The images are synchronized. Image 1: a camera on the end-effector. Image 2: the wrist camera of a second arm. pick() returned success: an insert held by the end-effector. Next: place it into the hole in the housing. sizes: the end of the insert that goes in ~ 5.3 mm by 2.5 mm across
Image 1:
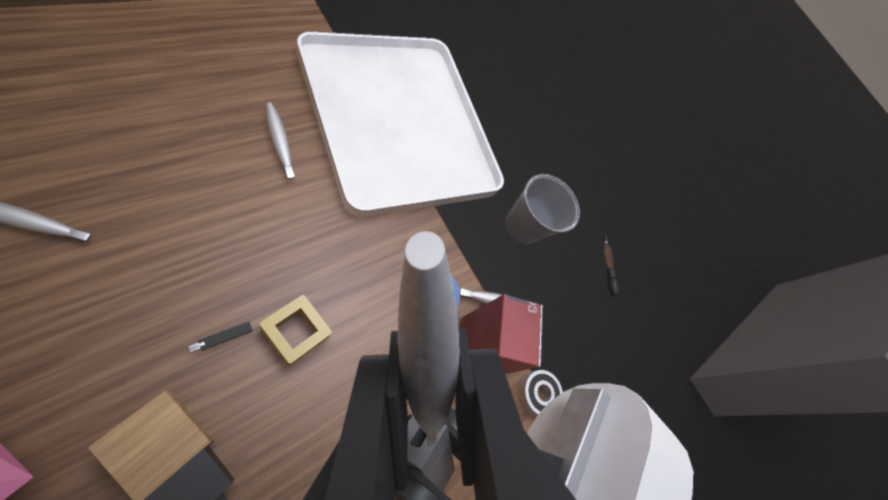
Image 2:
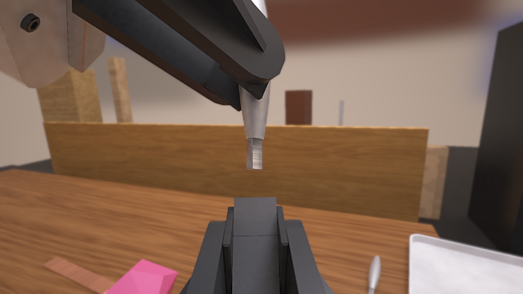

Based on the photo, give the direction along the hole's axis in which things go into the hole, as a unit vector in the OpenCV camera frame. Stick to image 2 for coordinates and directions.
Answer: [0.02, 0.94, -0.34]
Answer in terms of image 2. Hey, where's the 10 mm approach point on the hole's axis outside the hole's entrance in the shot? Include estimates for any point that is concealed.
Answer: (254, 169)
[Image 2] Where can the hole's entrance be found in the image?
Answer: (255, 199)
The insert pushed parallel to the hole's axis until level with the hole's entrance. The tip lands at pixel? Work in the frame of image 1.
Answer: (435, 446)
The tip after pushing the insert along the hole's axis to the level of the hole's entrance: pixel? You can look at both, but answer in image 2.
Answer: (255, 197)
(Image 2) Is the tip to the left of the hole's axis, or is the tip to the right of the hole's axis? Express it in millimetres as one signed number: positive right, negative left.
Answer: 0
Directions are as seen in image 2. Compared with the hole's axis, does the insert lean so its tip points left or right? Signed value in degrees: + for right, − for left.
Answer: -0.1
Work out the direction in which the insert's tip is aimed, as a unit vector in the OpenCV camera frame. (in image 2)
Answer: [0.01, 0.97, -0.25]
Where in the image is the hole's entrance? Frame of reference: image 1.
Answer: (419, 437)
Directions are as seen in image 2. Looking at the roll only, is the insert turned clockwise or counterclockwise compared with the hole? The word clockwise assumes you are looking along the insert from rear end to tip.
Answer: Counterclockwise
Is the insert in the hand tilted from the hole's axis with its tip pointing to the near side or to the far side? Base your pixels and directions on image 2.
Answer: Far side
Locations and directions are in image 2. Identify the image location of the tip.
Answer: (255, 169)
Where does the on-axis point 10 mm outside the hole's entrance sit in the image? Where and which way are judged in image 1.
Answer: (415, 423)
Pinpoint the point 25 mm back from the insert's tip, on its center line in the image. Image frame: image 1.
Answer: (431, 400)
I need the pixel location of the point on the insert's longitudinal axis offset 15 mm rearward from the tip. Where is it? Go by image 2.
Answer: (255, 124)
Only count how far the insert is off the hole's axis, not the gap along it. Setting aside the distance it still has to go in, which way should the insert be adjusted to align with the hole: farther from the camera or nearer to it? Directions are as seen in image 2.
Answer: Farther
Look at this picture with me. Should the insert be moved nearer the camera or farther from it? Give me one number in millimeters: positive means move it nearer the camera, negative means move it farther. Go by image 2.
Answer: -5 mm
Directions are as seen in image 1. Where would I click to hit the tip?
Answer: (432, 435)
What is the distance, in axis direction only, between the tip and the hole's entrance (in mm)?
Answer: 9
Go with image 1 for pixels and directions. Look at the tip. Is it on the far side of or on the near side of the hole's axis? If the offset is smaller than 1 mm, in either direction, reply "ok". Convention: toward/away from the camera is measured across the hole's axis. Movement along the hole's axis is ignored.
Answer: Near side
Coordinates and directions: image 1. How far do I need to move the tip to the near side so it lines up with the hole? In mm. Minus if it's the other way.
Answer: -4
